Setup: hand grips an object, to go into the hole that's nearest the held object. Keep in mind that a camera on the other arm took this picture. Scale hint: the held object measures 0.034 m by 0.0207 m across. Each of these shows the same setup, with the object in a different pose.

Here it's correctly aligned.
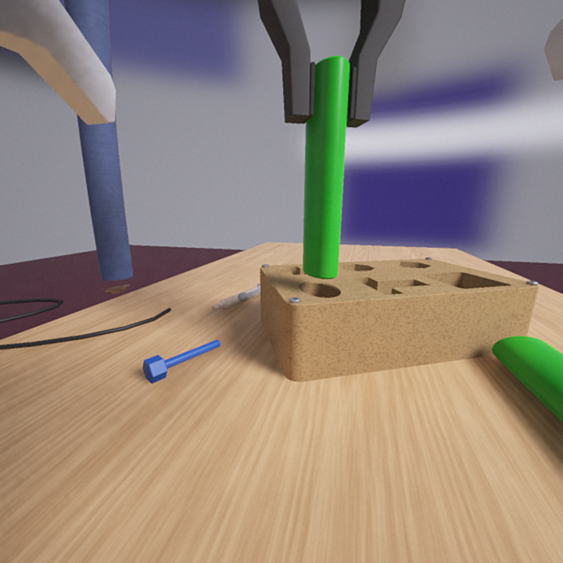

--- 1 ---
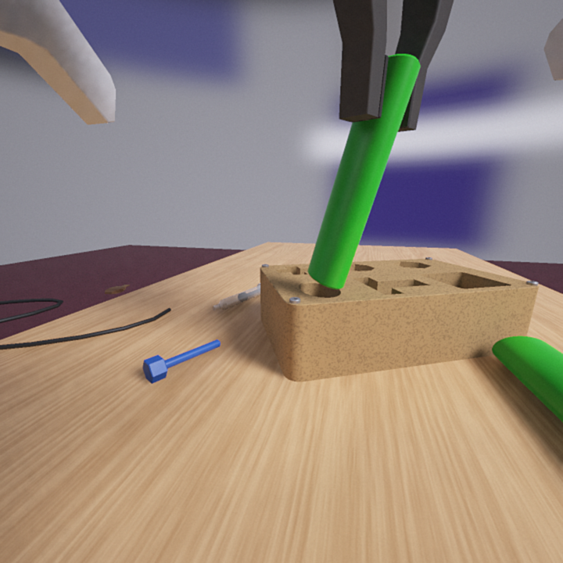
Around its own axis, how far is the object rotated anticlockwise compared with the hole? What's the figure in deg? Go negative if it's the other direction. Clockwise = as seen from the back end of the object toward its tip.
0.3
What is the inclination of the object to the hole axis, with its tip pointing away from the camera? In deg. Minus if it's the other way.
0.4
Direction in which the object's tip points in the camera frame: [-0.25, 0.92, 0.29]

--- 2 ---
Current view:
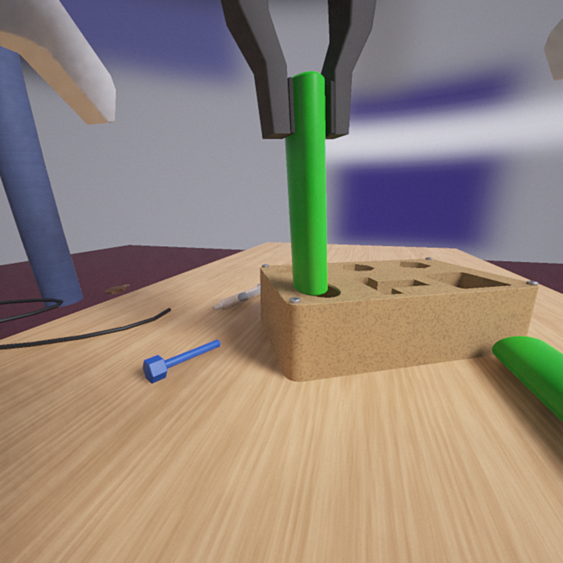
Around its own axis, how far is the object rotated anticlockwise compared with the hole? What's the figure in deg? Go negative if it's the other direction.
-1.2
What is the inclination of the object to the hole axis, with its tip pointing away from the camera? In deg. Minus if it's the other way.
3.9
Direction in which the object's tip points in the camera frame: [0.07, 0.95, 0.31]
